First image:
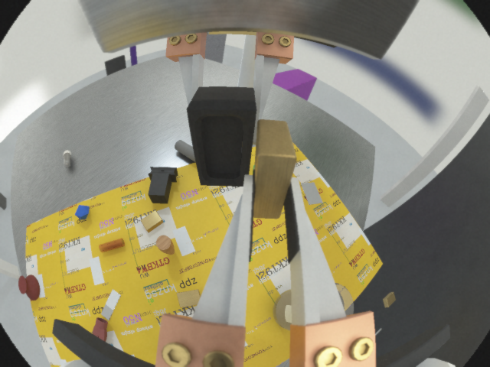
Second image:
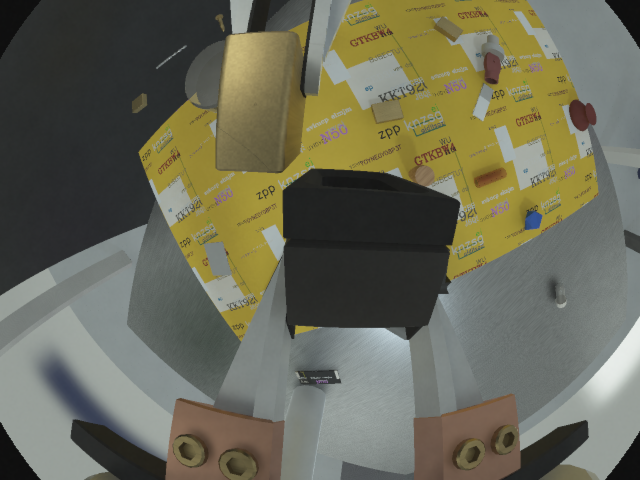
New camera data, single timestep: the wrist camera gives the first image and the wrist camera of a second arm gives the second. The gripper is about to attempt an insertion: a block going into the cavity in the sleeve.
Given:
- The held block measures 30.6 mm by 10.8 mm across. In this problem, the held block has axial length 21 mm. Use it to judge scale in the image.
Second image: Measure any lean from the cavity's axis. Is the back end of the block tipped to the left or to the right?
right
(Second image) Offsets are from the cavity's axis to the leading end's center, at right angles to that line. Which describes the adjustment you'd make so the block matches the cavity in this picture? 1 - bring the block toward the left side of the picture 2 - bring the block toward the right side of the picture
2
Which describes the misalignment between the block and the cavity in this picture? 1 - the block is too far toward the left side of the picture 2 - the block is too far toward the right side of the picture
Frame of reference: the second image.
1
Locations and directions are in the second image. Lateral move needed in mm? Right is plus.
19.3 mm
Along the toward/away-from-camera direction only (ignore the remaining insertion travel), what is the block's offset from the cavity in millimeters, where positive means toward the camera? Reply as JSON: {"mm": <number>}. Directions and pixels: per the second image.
{"mm": 4.0}
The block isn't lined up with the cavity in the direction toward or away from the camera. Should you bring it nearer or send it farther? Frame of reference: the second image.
Farther
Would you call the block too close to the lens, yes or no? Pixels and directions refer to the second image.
Yes
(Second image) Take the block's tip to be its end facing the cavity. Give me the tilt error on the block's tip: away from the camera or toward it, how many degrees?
Away from the camera, 5°
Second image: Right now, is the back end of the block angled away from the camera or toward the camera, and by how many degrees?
Toward the camera, 5 degrees
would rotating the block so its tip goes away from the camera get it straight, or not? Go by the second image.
no
